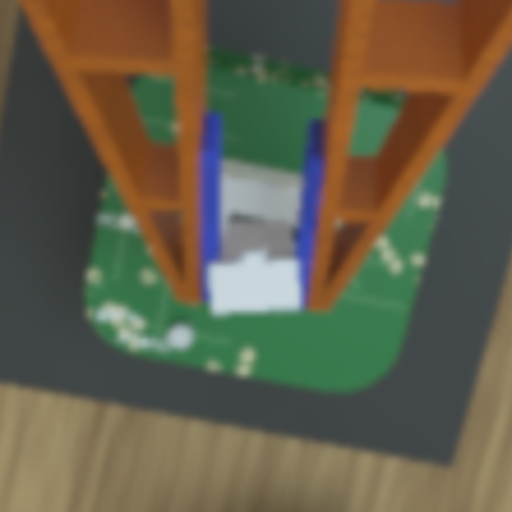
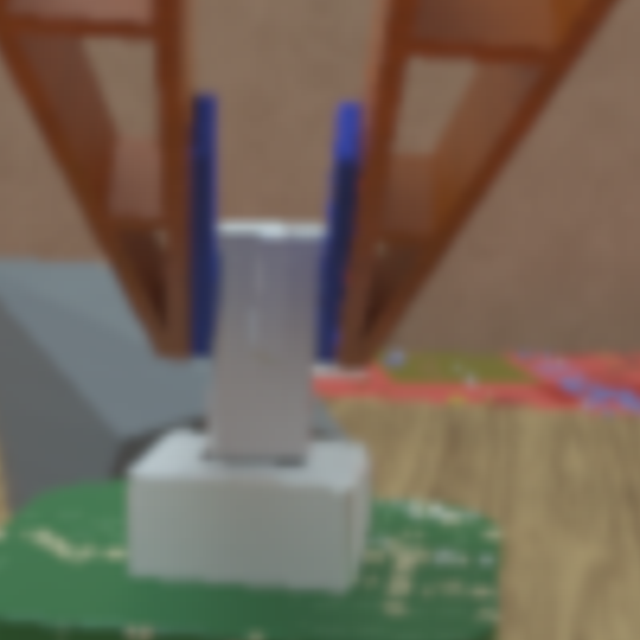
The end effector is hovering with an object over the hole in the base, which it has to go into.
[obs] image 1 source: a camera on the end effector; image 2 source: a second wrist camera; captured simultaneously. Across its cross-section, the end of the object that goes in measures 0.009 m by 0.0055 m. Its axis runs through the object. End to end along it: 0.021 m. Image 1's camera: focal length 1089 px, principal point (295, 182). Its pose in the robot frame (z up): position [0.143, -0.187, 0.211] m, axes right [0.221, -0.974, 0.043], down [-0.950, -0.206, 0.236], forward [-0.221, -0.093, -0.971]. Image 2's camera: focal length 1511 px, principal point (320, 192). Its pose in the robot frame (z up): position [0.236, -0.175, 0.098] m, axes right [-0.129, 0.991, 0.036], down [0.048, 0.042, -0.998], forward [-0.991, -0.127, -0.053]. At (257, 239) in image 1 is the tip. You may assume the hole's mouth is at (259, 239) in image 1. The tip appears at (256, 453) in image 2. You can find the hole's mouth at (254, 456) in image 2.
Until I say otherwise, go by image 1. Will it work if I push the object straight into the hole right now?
Not yet. Twist the object 16.1 degrees clockwise, as seen from its tail end. Then slide it straight in.

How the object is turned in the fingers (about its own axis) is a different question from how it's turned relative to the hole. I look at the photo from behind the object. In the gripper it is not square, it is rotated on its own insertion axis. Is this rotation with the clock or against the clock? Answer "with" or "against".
against
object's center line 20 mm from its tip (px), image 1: (254, 284)
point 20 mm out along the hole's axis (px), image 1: (260, 286)
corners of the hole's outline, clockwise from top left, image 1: (229, 211), (298, 225), (288, 267), (219, 253)
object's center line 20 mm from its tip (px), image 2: (270, 236)
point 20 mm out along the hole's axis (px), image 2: (262, 238)
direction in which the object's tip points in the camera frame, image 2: [-0.06, 1.00, 0.07]
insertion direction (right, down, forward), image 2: [-0.04, 1.00, 0.05]
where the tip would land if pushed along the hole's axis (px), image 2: (256, 456)
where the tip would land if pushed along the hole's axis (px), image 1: (257, 239)

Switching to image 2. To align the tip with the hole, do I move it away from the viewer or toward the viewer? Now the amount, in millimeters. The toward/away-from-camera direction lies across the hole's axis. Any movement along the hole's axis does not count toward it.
0 mm
